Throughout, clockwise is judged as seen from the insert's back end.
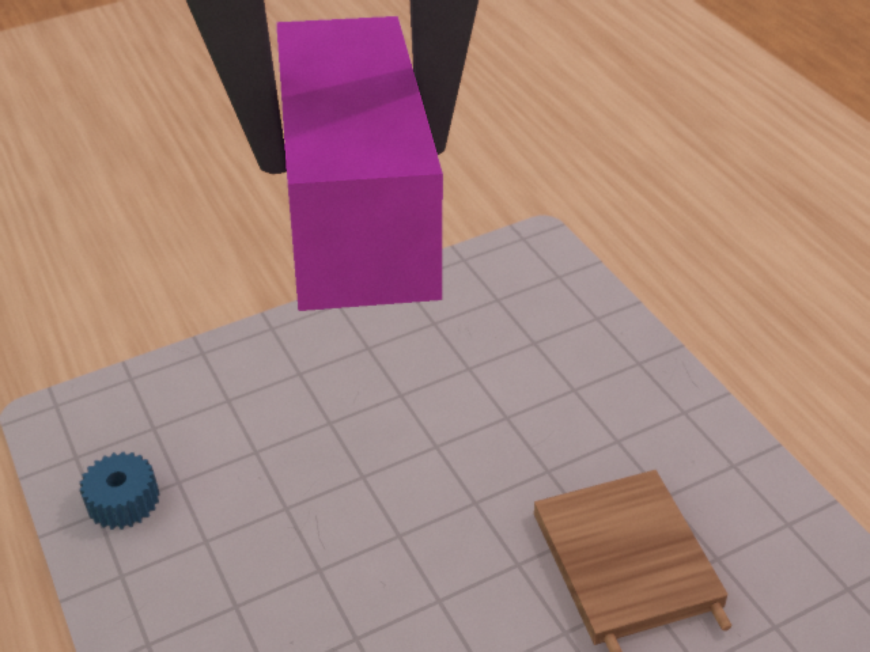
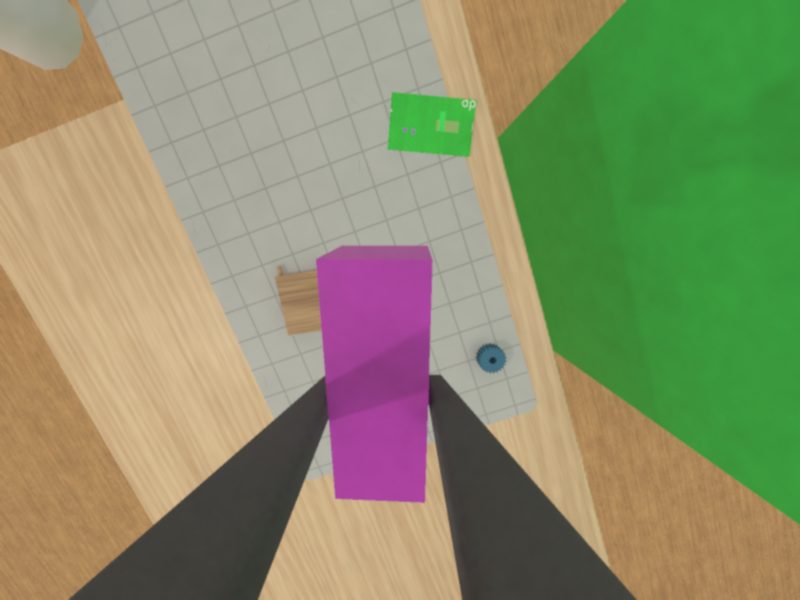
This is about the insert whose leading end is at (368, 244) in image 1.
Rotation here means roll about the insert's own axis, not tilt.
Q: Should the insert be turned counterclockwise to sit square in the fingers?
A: No
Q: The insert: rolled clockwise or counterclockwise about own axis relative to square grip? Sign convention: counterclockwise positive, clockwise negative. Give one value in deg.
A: 2.7
